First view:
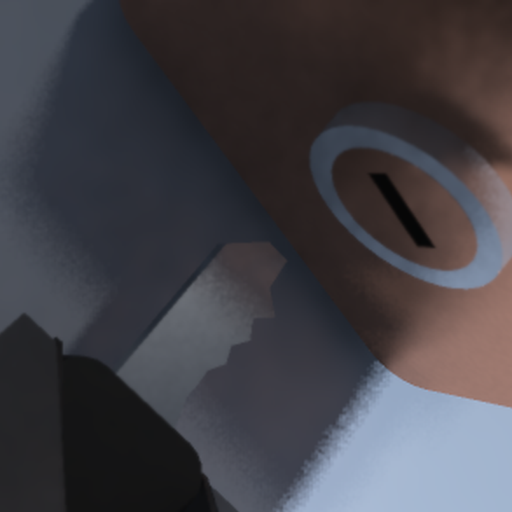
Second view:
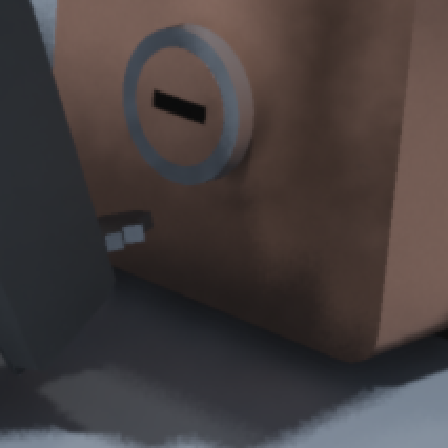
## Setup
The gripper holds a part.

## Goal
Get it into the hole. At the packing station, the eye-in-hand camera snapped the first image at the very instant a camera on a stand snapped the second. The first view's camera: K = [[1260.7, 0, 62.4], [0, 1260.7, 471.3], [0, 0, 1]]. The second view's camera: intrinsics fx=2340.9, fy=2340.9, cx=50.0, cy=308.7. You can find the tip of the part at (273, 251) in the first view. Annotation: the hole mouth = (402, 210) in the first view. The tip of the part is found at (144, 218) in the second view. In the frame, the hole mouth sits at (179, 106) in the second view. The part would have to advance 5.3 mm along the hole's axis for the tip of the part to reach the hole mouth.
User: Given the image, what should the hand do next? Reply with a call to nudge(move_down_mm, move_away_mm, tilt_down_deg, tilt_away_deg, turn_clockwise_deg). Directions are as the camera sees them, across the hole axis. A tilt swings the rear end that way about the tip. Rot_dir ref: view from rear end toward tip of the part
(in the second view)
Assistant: nudge(-12.0, -5.3, -5, 0, 12)

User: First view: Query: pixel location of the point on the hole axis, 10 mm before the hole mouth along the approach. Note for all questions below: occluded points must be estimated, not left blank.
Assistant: (332, 296)

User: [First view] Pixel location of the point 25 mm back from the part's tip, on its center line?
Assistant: (102, 453)

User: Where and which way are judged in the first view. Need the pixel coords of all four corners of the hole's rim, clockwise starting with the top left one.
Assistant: (367, 172), (386, 172), (436, 248), (417, 246)

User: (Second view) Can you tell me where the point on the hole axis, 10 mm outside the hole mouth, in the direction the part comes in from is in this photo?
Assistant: (121, 121)

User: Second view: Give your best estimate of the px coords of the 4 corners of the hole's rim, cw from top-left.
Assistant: (153, 88), (206, 106), (205, 125), (152, 106)

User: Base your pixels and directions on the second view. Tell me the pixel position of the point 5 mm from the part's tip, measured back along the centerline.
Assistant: (116, 230)

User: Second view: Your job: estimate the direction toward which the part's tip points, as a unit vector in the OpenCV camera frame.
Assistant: [0.70, -0.31, 0.65]

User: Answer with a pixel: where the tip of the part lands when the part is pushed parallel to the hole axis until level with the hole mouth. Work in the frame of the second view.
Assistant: (174, 210)

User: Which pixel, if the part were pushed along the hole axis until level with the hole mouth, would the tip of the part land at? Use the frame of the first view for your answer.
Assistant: (307, 210)

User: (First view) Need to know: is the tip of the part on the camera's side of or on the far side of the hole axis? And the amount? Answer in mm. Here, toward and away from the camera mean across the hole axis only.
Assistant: Far side, 11.4 mm

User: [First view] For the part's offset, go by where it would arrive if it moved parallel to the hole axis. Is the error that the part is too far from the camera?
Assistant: Yes
